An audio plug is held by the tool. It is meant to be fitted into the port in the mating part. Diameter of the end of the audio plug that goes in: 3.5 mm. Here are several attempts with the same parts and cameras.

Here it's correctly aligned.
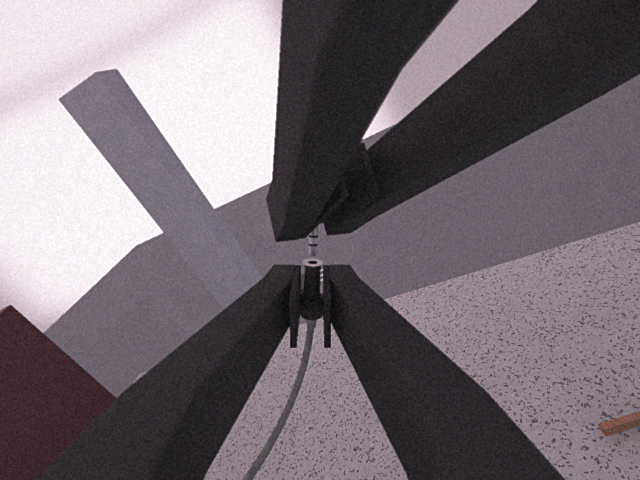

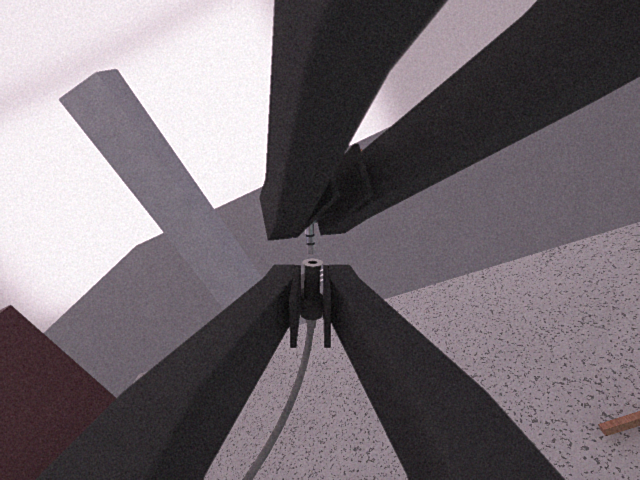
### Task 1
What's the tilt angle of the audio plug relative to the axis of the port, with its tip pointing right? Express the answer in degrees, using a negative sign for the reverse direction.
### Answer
4.5

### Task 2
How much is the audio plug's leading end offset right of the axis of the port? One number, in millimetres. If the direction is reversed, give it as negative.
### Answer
-0.6

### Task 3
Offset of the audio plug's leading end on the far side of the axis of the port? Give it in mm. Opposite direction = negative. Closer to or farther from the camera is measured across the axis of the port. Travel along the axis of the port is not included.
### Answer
1.5

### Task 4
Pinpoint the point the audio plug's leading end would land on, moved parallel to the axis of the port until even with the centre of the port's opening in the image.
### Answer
(311, 261)

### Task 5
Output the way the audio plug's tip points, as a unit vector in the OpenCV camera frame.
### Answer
[0.05, 0.94, 0.35]

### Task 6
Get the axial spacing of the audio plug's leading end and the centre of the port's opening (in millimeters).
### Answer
3.2 mm

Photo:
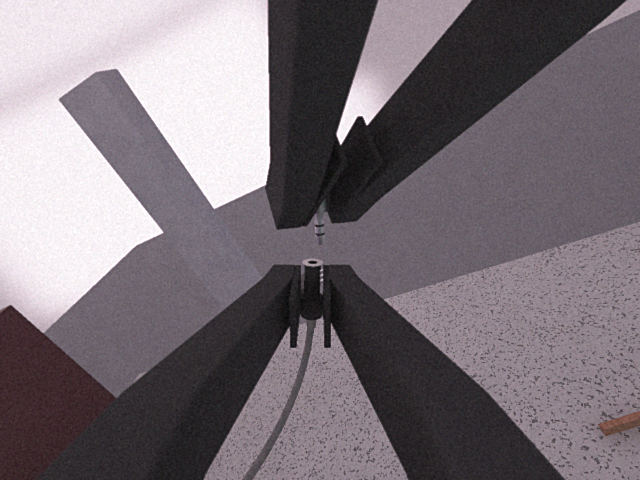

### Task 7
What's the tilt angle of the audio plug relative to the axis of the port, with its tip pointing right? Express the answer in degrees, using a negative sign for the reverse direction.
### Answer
5.7

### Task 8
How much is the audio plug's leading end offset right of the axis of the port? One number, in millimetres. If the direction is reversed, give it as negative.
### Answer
3.1

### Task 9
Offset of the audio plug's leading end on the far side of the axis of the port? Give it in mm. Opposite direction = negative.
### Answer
-1.0

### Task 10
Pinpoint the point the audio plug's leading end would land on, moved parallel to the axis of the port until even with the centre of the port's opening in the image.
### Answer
(320, 263)

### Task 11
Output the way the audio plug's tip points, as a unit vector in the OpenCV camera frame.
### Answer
[0.07, 0.93, 0.36]

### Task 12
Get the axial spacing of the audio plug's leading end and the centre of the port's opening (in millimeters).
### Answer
8.2 mm

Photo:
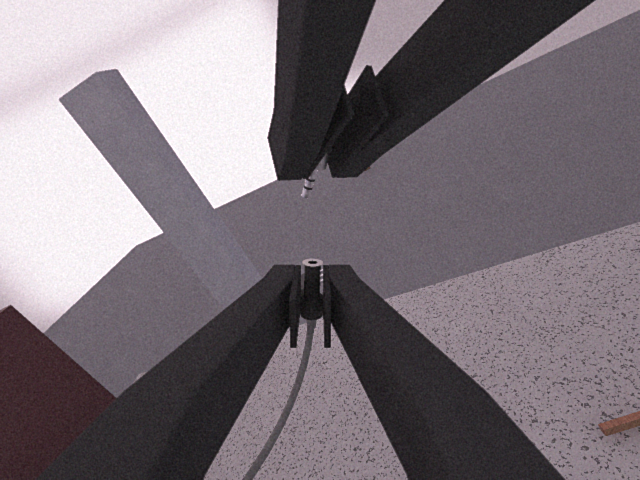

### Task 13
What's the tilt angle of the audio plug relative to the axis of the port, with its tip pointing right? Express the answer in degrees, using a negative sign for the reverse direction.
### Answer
-13.4

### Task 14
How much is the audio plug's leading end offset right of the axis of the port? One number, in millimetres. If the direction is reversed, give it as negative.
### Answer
-3.4

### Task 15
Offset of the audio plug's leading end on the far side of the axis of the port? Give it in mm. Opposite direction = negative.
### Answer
5.8

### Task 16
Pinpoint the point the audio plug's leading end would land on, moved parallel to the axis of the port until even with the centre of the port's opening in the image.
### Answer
(304, 257)

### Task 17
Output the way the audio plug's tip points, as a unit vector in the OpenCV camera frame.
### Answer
[-0.26, 0.80, 0.53]

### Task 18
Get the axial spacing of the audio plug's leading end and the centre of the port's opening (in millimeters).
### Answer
25.5 mm

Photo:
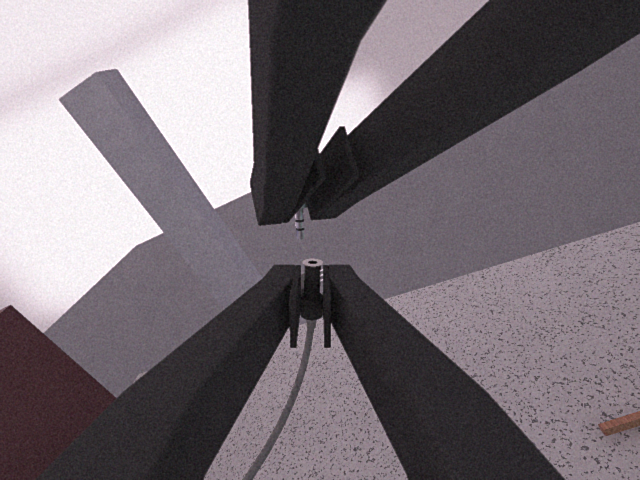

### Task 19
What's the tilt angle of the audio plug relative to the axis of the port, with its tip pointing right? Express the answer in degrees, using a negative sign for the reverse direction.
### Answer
3.8

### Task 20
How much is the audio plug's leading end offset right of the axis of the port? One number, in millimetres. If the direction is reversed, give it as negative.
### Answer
-5.0

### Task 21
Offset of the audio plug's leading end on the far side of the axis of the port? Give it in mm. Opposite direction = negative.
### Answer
3.9

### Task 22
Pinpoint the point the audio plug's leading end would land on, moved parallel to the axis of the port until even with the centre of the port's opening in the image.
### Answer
(300, 258)

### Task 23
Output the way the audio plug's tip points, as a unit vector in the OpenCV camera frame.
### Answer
[0.04, 0.94, 0.35]

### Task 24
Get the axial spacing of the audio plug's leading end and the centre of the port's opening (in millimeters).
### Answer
8.5 mm

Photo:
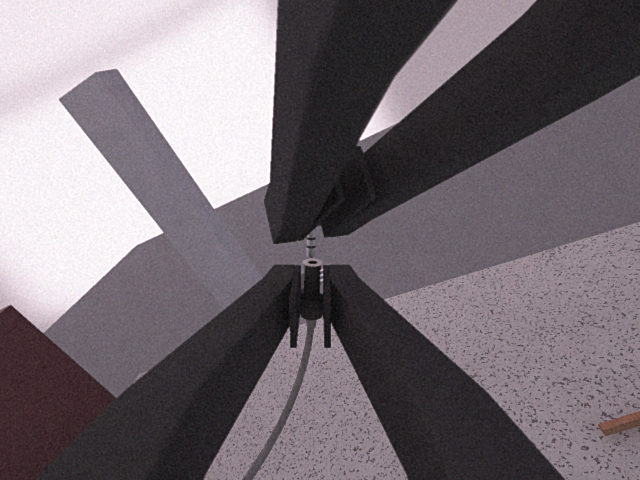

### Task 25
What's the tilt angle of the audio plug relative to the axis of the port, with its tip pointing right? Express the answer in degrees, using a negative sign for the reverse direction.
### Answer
0.3

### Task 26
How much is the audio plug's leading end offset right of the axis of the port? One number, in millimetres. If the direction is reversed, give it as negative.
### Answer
-0.8

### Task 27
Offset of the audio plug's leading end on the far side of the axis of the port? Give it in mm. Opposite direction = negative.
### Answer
0.7

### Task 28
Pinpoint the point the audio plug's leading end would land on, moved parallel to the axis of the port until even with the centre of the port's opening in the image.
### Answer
(310, 261)

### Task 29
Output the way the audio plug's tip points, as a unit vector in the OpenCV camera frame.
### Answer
[-0.02, 0.95, 0.32]

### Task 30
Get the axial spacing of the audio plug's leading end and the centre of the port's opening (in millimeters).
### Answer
2.1 mm

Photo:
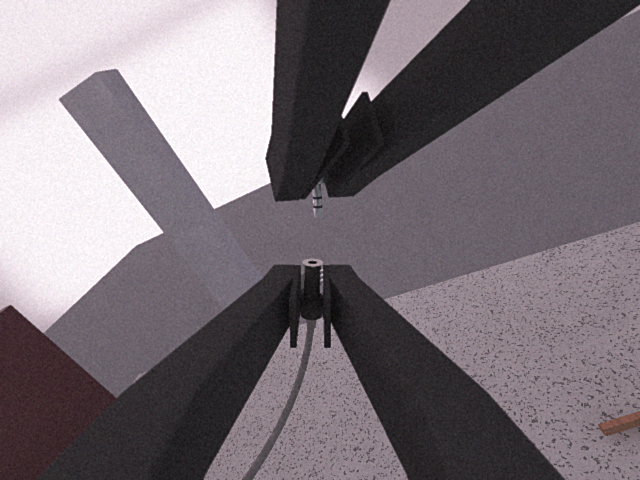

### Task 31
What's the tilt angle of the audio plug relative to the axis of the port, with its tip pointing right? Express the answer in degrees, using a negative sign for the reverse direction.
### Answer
5.1

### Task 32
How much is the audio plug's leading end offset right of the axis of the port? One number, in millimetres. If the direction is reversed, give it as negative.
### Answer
1.9

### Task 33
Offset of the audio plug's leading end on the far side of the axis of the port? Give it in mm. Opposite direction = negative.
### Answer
0.9

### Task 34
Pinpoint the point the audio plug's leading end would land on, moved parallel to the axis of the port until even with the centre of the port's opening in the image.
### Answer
(317, 261)

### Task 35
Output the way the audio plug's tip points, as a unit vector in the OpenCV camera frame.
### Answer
[0.06, 0.95, 0.32]

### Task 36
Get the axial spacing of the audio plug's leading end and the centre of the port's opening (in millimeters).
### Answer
18.4 mm

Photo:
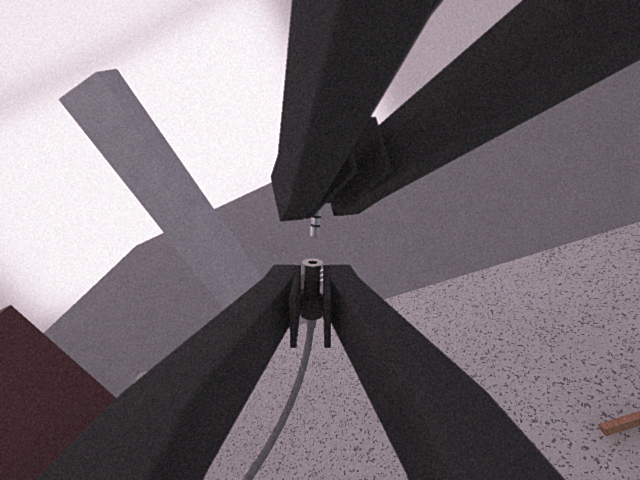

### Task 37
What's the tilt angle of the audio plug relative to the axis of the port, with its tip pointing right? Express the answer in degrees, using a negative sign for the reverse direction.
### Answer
-4.8

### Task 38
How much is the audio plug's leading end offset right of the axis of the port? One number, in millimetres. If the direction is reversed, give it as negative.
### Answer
0.3

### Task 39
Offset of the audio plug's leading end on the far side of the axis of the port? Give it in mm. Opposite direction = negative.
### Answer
-3.2

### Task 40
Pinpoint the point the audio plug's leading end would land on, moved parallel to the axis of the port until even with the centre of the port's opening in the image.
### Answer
(313, 265)

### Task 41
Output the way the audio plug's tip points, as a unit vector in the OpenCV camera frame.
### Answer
[-0.11, 0.96, 0.27]

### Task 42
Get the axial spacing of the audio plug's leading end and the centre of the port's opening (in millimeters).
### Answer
11.8 mm
